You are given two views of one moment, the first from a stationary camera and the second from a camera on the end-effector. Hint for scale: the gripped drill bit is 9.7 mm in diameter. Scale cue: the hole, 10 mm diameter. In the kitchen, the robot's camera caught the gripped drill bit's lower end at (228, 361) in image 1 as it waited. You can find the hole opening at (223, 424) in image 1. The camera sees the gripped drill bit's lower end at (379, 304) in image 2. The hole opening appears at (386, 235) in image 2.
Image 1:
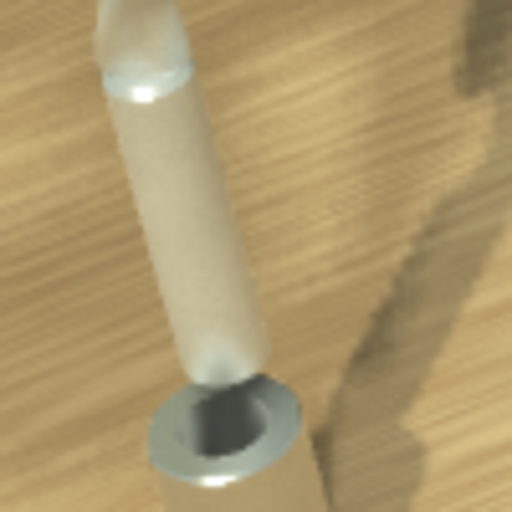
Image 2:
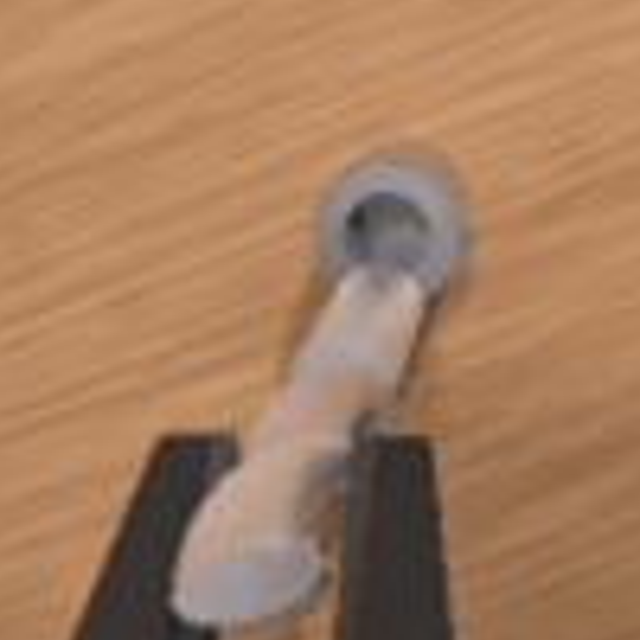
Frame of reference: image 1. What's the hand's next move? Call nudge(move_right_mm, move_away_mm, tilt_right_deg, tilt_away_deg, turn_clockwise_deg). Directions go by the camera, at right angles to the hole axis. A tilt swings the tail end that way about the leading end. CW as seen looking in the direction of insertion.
nudge(-2.3, -7.2, 0, 0, 0)
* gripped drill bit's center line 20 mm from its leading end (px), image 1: (190, 223)
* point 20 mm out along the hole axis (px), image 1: (184, 287)
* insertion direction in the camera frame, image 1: [0.12, 0.78, 0.62]
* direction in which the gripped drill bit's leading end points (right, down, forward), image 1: [0.12, 0.78, 0.62]
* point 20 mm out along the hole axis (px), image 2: (370, 263)
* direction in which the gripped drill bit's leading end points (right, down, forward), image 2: [0.00, -0.17, 0.98]
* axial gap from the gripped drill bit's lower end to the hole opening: 0.002 m
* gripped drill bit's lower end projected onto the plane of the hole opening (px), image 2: (381, 301)
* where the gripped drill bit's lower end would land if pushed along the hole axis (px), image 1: (231, 375)
